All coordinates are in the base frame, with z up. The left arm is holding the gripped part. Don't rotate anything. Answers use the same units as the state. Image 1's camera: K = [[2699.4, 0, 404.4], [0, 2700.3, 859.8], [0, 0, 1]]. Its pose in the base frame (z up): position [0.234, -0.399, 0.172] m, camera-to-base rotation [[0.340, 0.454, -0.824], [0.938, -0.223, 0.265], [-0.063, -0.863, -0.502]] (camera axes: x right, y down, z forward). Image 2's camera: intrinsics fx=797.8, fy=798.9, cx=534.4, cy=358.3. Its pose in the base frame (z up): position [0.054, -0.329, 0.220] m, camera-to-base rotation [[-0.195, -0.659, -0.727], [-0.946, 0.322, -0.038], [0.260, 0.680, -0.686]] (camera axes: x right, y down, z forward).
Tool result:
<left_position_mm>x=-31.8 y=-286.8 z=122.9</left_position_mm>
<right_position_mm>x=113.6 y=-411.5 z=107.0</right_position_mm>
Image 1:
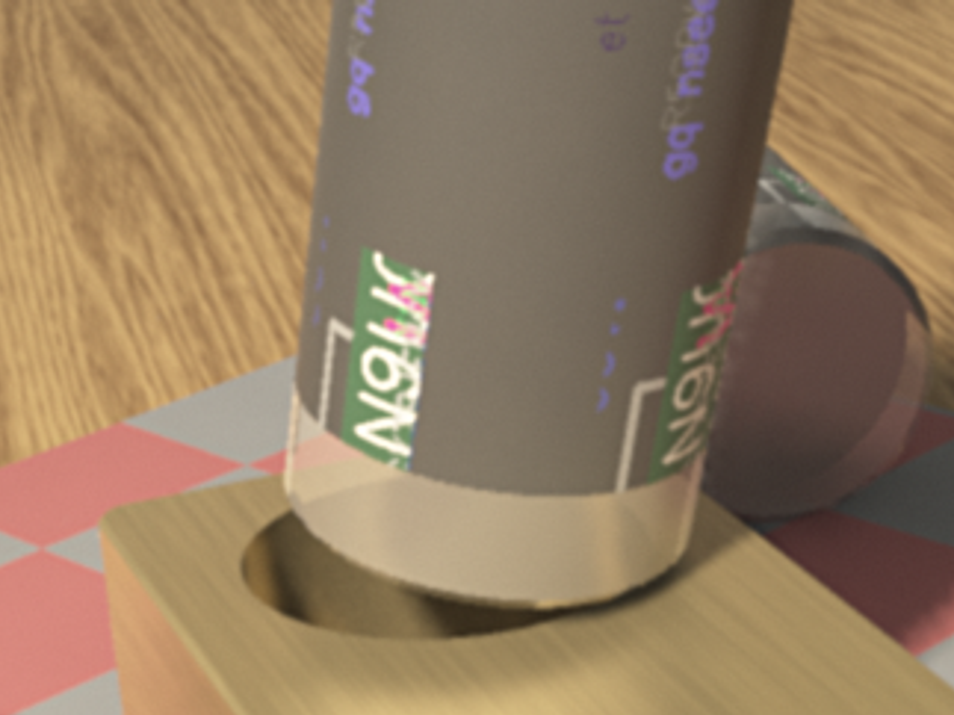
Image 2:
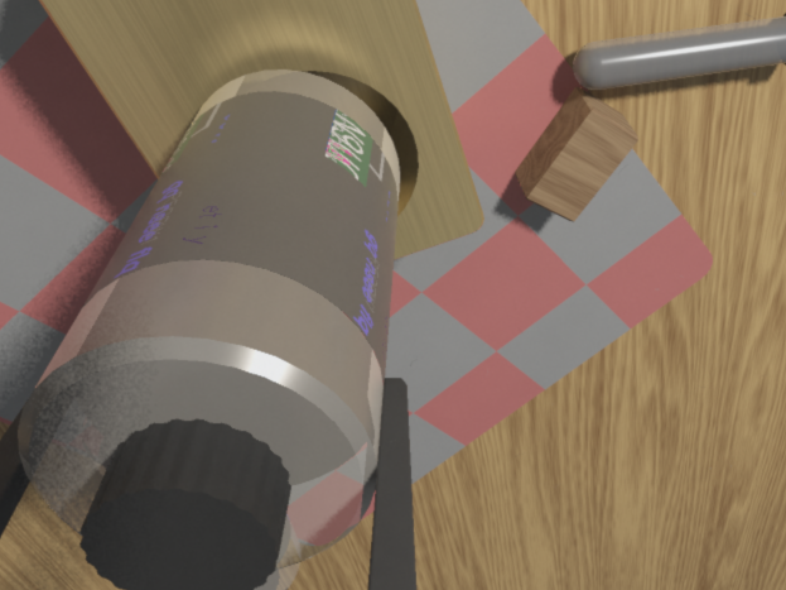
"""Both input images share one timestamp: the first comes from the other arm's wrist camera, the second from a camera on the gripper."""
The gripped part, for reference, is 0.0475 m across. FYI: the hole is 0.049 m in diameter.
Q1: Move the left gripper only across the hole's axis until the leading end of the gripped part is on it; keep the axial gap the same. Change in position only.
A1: x=-4.8 y=-3.6 z=0.0

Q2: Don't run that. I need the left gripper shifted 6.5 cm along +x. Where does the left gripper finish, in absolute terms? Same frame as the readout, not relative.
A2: x=33.2 y=-286.8 z=122.9
